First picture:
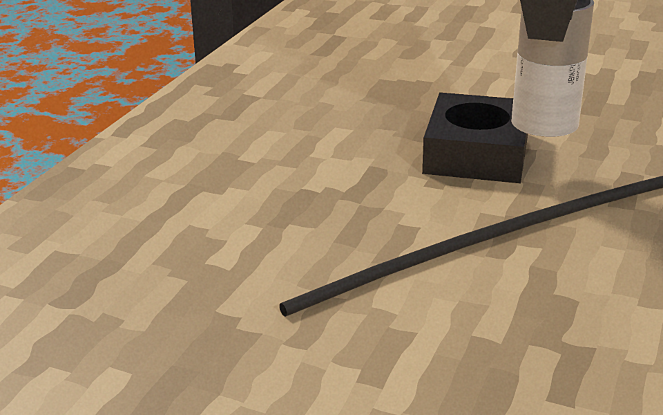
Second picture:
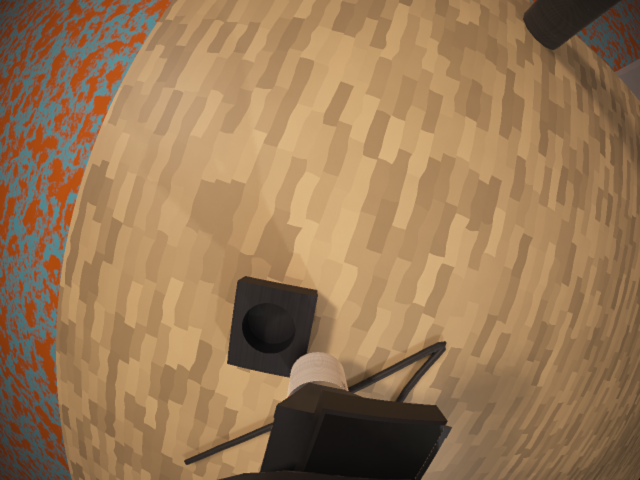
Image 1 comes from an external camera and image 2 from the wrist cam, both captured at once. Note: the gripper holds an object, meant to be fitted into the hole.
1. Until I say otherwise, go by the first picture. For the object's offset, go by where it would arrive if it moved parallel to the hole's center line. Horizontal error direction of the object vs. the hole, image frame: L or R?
R
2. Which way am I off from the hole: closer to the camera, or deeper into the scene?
Closer to the camera.
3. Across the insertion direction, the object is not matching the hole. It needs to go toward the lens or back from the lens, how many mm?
Back from the lens, 18.2 mm.
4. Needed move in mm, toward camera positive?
-18.2 mm
